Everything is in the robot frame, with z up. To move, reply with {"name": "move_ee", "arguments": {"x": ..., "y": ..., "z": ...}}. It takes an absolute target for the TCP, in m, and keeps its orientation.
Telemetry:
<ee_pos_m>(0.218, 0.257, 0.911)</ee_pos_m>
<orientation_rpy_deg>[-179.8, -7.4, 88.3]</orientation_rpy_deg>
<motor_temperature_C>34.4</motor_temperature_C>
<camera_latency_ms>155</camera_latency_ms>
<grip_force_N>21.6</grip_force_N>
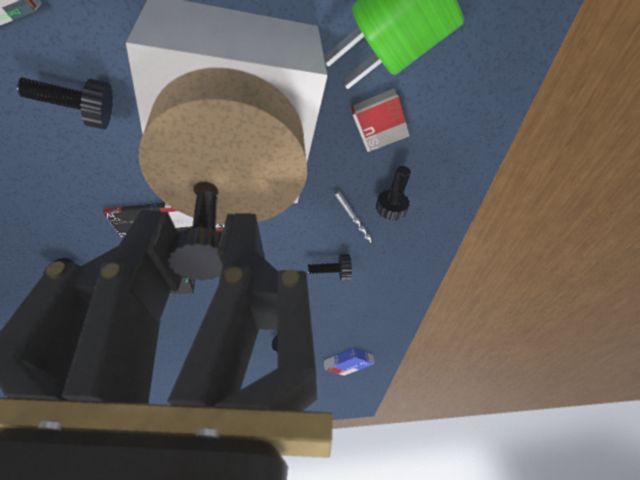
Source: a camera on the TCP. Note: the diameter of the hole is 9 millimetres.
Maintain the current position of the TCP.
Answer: {"name": "move_ee", "arguments": {"x": 0.218, "y": 0.257, "z": 0.911}}
